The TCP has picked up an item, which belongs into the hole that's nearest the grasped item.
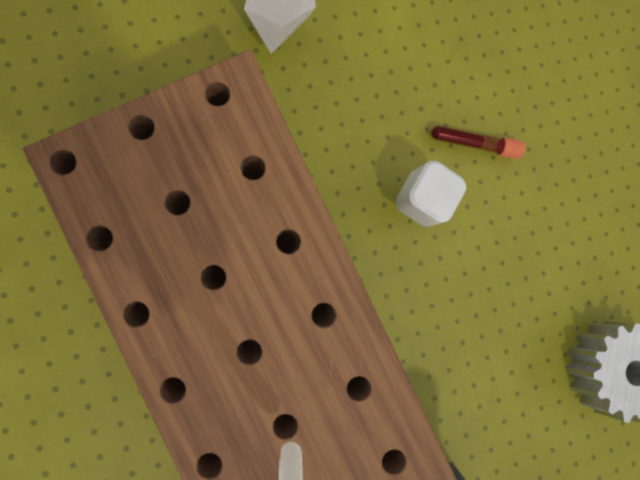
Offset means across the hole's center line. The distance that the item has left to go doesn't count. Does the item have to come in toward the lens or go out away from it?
in

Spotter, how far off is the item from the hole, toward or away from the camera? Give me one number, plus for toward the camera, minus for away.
-3 mm

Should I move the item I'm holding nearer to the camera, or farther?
I should move it nearer.

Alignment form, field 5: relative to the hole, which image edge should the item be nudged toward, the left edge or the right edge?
Left edge

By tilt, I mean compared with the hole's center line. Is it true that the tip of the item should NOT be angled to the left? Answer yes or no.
no

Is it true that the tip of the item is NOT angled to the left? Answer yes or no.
yes

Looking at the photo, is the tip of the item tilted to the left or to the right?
To the right.
